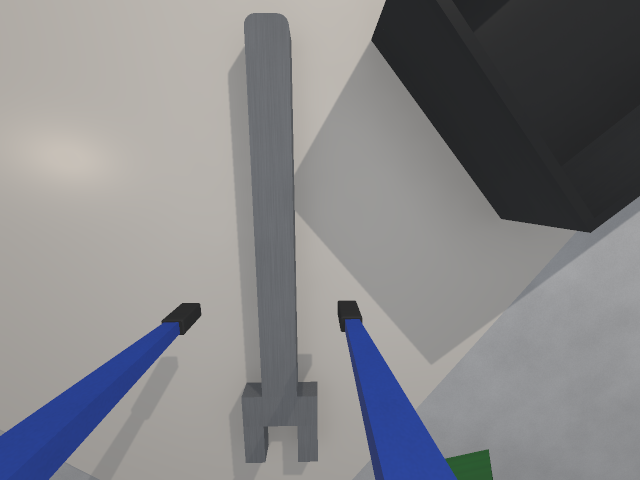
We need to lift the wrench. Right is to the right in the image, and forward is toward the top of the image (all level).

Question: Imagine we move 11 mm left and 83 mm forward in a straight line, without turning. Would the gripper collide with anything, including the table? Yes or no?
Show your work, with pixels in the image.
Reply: Path of the gripper's tip: (269, 308) to (236, 131)
Height above the table: 25 mm to 25 mm
Nothing is in the way.
Answer: No
